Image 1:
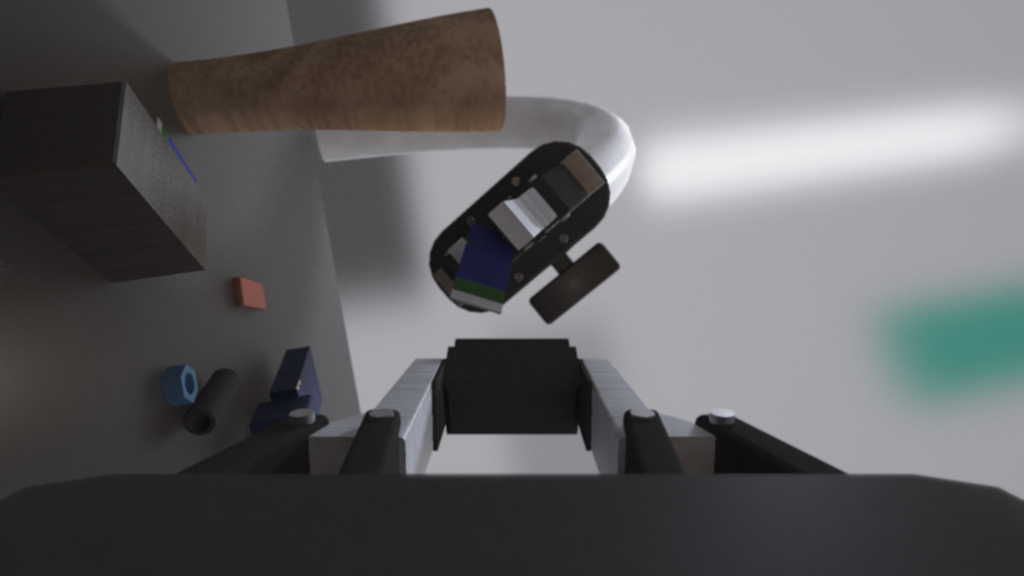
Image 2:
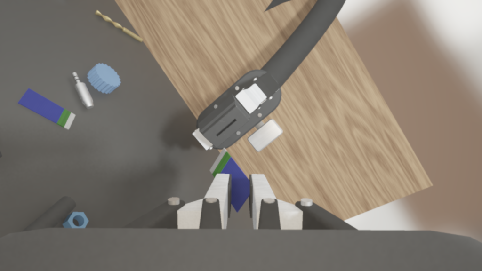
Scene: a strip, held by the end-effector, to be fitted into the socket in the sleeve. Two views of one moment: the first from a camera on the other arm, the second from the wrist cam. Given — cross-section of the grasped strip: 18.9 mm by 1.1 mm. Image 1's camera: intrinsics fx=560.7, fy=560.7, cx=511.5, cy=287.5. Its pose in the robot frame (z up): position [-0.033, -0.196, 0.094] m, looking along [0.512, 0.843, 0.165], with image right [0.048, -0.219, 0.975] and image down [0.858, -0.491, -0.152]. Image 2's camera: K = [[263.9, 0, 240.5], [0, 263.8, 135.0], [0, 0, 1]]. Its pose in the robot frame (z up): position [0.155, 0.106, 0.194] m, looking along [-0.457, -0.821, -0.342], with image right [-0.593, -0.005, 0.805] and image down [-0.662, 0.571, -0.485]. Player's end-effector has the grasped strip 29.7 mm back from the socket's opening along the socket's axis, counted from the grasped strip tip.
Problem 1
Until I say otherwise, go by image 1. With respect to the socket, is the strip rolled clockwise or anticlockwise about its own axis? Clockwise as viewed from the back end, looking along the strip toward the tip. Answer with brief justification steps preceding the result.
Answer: Across its tip, its midline runs from [449, 298] to [500, 313]
Matched to the socket, that would run from [449, 303] to [501, 309]
So it's rolled about 18° anticlockwise
So: Anticlockwise

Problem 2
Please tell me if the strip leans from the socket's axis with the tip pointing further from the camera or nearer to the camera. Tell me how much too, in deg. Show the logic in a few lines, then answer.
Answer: Tip at [475, 306]
30 mm back along its center line: [490, 246]
If it were straight, that would be at [479, 266]
The difference has a component of 23.4 px nearer to the camera
At about 2.27 px/mm, that's 23.4 / 2.27 = 10.3 mm
Its back end leans asin(10.3 / 30) = 20° that way, so its tip points further from the camera
So: Further, 20 deg

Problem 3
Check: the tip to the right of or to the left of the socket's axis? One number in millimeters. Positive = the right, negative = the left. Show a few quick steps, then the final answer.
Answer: Tip at [475, 306], socket at [512, 359]
Gap along the axis ≈ 29.7 mm
Pushed straight in, it lands at [469, 357]
Its miss has a component of 42.1 px to the left
Scale that way ≈ 3.25 px/mm
Offset = 42.1 / 3.25 = 13.0 mm
So: -13.0

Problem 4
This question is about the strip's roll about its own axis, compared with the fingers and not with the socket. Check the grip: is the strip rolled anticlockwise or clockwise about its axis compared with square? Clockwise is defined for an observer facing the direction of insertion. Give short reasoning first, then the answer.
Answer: Across its tip, its midline runs from [449, 298] to [500, 313]
Square in the fingers, that would run from [457, 290] to [492, 320]
So it's rolled about 36° clockwise
So: Clockwise
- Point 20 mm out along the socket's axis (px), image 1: [512, 322]
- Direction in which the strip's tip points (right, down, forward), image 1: [-0.15, 0.76, -0.64]
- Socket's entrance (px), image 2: [225, 127]
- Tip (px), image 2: [217, 159]
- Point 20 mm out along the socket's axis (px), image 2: [229, 140]
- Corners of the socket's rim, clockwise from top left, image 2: [215, 135], [234, 118], [236, 120], [217, 136]
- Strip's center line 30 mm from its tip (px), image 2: [238, 189]
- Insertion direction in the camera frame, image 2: [-0.16, -0.44, 0.88]
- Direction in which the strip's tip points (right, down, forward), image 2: [-0.48, -0.53, 0.70]
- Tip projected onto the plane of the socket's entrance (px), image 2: [213, 139]

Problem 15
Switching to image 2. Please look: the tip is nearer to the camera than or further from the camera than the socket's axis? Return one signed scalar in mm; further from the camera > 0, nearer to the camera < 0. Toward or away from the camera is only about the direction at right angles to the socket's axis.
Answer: 7.2

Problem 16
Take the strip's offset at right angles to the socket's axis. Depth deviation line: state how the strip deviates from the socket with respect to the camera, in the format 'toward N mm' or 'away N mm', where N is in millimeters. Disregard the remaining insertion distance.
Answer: away 7.2 mm
